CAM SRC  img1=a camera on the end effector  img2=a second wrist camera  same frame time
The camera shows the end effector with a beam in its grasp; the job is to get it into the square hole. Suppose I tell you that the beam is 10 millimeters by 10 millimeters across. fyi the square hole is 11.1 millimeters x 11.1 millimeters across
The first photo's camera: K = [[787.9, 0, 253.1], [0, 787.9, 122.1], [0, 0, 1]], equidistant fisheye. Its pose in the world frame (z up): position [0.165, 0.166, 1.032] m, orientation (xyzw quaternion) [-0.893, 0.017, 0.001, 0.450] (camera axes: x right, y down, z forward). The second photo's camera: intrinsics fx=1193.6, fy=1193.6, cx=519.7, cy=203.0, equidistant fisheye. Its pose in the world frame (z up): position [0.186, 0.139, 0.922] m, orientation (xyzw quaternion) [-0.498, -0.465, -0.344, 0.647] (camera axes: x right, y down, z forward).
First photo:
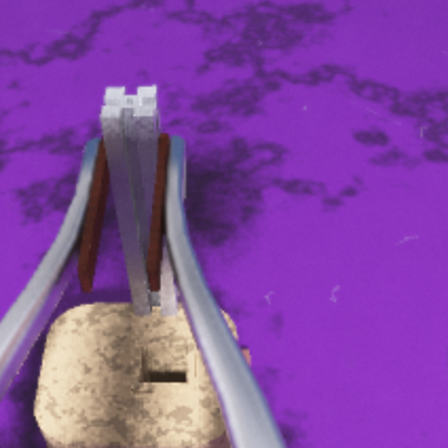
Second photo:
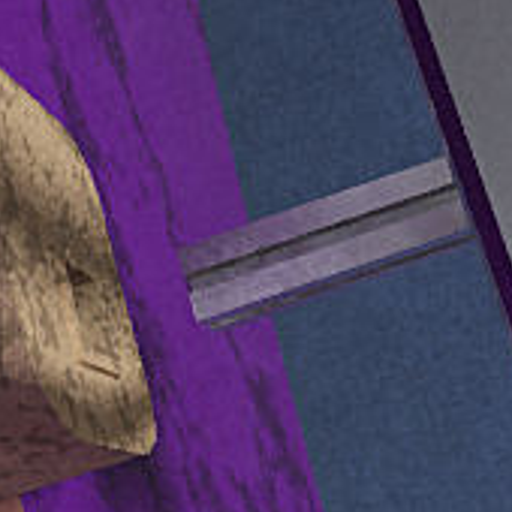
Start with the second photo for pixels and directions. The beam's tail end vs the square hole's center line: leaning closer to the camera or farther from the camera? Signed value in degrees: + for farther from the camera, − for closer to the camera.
0
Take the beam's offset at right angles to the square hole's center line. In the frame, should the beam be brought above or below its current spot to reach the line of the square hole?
Above
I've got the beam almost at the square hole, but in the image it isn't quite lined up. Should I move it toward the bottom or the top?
top
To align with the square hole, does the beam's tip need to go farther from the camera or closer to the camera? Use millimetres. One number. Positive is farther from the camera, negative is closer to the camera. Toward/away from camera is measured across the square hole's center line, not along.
-10.4
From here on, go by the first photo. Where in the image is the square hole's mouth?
x=164, y=364
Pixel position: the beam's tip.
x=157, y=299
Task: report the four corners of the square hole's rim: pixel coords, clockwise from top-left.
x=142, y=346, x=187, y=345, x=186, y=382, x=139, y=382
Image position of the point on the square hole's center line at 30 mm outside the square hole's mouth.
x=150, y=281
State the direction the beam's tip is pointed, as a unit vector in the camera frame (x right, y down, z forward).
[0.02, 0.80, 0.59]
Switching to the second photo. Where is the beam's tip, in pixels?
x=196, y=292
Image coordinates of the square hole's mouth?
x=90, y=311
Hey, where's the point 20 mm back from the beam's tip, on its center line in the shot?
x=338, y=244
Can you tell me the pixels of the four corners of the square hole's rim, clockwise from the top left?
x=64, y=261, x=95, y=280, x=116, y=360, x=85, y=346
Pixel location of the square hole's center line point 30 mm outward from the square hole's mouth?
x=312, y=234
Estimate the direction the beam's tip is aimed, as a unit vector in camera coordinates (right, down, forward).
[-0.94, 0.32, -0.07]
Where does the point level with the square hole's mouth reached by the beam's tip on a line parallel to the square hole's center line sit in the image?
x=117, y=320
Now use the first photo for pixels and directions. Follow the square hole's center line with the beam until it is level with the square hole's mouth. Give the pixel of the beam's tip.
x=162, y=330
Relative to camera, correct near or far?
Near
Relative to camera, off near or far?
Far
